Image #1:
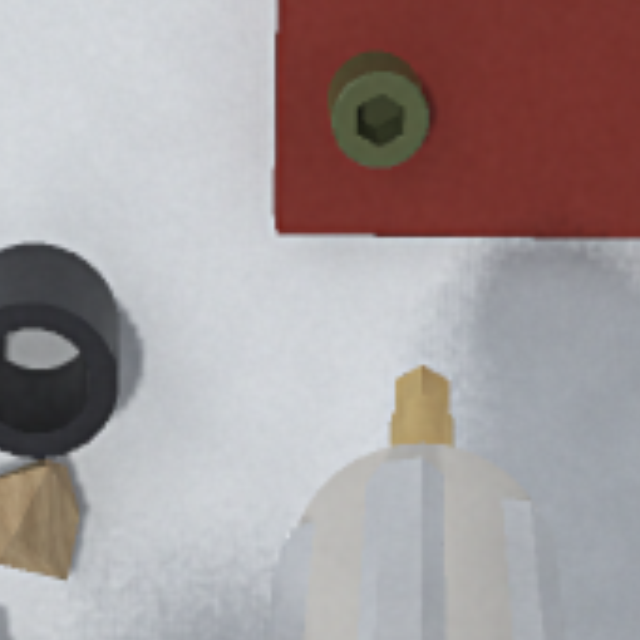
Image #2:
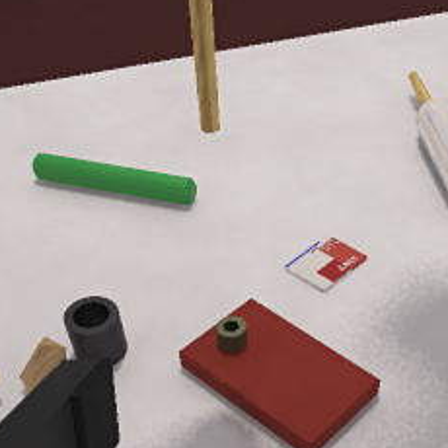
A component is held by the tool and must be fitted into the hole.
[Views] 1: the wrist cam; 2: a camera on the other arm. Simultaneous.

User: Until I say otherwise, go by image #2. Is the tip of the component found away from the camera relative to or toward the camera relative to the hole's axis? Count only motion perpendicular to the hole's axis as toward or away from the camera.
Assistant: Away
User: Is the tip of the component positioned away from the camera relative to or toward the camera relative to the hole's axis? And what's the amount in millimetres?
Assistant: 2.6 mm away
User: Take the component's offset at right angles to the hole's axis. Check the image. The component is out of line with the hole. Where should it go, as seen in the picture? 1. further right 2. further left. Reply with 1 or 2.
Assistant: 1
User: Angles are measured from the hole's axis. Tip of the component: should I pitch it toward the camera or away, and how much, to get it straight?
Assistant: Away, 8°
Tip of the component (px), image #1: [422, 393]
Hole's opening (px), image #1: [380, 121]
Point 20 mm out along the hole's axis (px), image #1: [394, 178]
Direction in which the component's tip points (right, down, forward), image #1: [-0.01, -0.49, 0.87]
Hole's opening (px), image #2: [231, 326]
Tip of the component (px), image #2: [210, 130]
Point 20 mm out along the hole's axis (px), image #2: [227, 288]
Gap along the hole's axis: 82.1 mm
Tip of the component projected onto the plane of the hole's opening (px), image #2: [227, 321]
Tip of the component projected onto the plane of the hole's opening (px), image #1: [358, 115]
